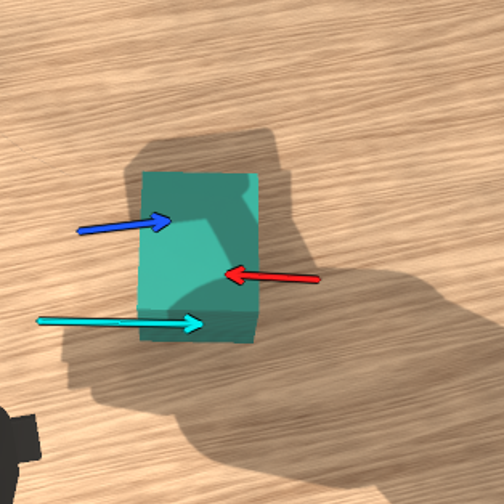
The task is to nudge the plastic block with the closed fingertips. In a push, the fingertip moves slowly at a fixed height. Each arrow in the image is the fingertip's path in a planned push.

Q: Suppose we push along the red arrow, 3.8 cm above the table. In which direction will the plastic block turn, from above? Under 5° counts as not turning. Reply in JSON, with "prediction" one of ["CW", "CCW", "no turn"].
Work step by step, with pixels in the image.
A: The push goes from [317, 279] to [228, 274].
In the image, it goes mostly left.
The center of mass is at [198, 258]. Projected to the push's height, it's at [198, 245].
The push's line passes below the center of mass.
Pushing left, below the center of mass, turns it clockwise.
Answer: {"prediction": "CW"}
